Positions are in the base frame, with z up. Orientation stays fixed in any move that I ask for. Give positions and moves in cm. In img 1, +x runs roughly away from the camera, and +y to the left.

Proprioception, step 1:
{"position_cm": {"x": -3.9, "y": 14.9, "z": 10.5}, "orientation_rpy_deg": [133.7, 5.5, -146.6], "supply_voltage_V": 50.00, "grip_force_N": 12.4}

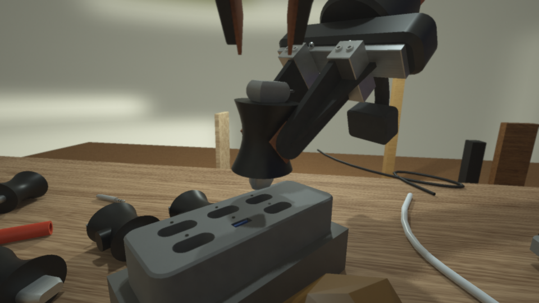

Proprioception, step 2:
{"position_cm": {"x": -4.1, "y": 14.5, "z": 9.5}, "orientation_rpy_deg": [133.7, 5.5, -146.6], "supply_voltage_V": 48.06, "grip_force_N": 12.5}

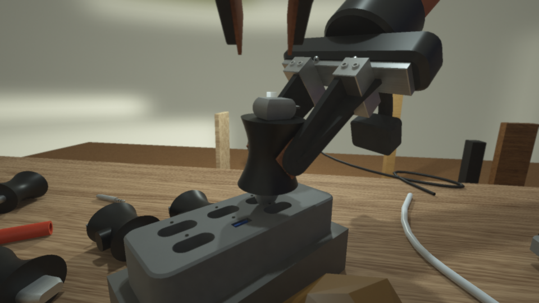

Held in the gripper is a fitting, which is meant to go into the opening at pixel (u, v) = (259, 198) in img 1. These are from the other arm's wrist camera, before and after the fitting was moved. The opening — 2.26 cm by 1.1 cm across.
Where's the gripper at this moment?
{"x": -4.1, "y": 14.5, "z": 9.5}
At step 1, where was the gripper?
{"x": -3.9, "y": 14.9, "z": 10.5}
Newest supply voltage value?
48.06 V
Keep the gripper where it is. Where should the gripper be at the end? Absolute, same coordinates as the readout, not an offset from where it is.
{"x": -4.1, "y": 14.5, "z": 9.5}
